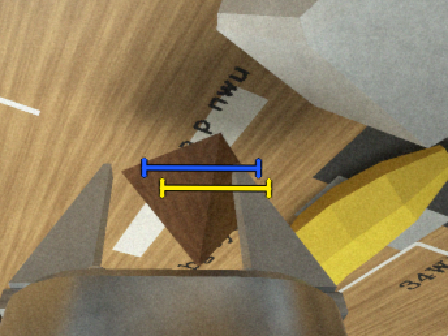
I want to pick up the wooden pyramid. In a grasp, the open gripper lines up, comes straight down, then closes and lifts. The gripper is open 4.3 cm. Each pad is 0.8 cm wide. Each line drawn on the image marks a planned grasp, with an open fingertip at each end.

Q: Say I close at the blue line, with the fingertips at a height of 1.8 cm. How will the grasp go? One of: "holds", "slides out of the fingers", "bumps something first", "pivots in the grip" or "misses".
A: misses
